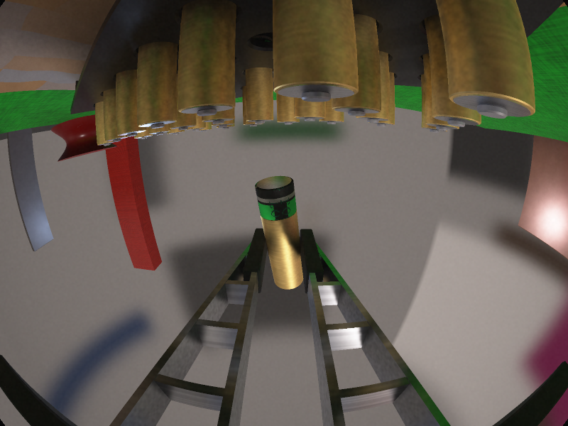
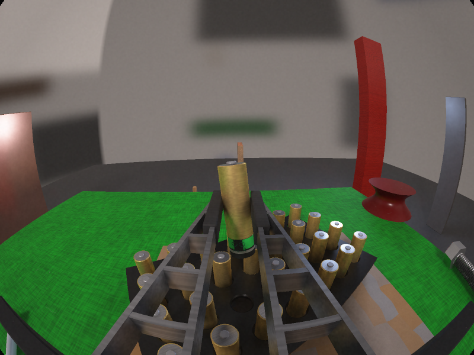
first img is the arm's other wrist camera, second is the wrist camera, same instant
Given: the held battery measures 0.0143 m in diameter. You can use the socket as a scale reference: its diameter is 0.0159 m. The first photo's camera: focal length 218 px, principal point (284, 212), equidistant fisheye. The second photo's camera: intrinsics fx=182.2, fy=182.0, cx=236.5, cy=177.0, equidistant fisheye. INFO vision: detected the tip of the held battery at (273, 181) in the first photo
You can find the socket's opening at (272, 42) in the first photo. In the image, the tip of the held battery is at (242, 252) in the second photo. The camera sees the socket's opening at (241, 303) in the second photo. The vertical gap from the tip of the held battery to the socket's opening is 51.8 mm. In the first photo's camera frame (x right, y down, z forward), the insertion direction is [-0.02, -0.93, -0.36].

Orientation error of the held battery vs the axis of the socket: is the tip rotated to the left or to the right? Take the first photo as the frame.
Left
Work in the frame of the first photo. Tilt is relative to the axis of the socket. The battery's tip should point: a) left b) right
b
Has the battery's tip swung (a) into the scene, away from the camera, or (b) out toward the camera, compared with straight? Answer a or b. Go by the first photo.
b
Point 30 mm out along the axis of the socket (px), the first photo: (273, 121)
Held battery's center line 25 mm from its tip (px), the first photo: (282, 237)
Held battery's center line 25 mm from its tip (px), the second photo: (237, 211)
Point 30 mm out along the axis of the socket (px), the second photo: (241, 277)
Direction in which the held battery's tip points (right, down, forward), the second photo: [0.12, 0.98, 0.15]
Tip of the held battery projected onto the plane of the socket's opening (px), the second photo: (242, 302)
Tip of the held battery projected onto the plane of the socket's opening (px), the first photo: (271, 43)
